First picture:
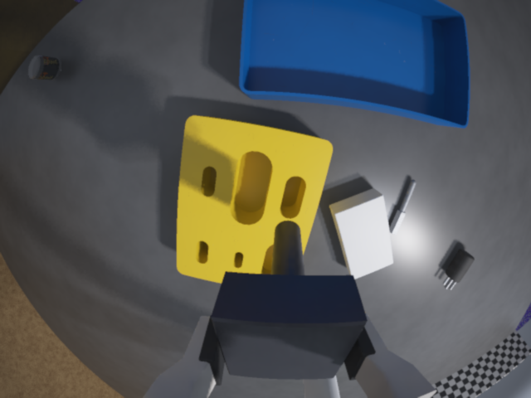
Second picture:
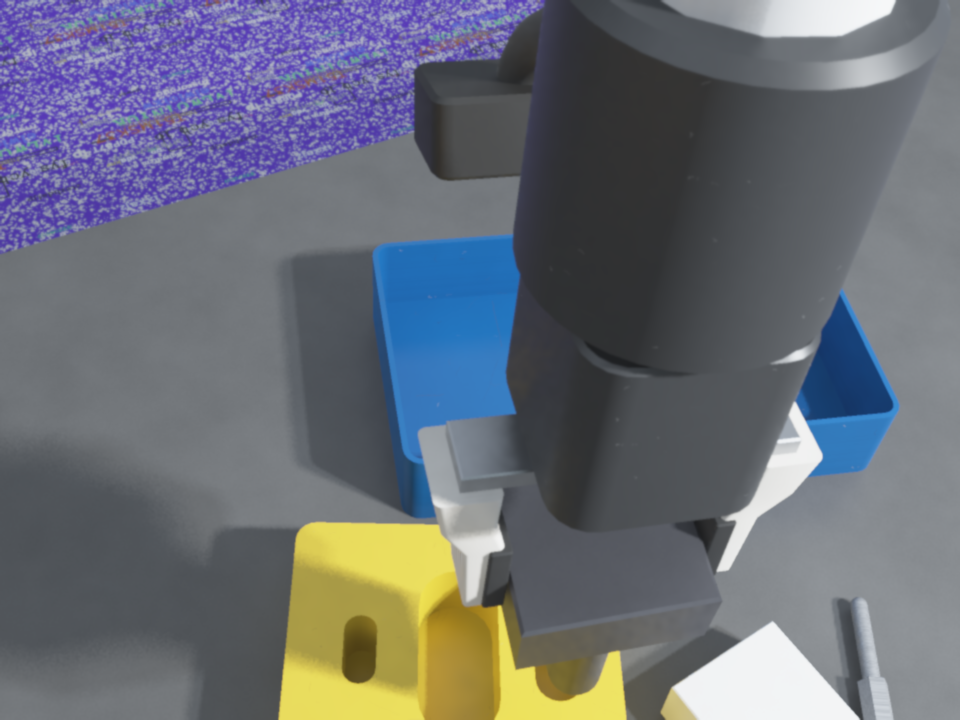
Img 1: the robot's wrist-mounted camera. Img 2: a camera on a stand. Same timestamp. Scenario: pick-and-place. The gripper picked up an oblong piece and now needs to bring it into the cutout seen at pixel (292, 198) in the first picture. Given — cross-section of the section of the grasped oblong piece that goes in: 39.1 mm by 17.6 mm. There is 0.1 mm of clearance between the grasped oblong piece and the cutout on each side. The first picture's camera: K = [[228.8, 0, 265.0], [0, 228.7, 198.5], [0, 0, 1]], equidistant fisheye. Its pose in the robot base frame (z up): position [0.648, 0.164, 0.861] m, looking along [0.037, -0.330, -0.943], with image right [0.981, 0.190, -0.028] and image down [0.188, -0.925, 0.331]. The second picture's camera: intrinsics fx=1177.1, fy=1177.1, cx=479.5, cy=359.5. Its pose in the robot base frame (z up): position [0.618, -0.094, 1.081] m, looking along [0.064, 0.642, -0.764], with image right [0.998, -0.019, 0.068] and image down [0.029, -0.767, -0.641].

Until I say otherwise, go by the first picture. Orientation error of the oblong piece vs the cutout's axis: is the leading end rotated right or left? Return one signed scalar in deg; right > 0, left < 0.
4
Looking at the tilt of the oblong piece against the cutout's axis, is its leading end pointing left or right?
right
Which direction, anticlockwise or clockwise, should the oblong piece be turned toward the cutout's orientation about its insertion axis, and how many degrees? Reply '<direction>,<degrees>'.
clockwise,11
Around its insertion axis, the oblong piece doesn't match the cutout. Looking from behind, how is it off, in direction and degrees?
Counter-clockwise by 11°
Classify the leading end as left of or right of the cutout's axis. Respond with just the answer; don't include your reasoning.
left
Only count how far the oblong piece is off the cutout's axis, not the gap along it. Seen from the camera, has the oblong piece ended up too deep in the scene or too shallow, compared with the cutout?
Too deep
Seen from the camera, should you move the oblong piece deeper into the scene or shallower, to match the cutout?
Shallower
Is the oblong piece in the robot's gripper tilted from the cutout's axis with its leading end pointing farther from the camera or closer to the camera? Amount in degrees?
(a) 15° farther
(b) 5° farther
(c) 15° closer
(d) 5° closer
d
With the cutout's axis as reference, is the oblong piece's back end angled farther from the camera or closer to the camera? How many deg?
5° farther
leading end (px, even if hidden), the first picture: (286, 243)
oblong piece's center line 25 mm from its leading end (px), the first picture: (286, 267)
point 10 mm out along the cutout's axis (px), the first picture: (293, 202)
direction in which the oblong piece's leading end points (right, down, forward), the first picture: [0.08, -0.42, 0.91]
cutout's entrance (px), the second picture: (557, 651)
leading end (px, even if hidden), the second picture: (565, 639)
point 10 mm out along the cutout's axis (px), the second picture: (560, 639)
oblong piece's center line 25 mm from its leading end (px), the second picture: (573, 610)
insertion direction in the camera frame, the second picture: [-0.07, 0.64, 0.76]
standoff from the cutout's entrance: 46.8 mm
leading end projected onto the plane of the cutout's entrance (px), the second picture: (549, 698)
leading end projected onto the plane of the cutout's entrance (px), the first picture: (283, 216)
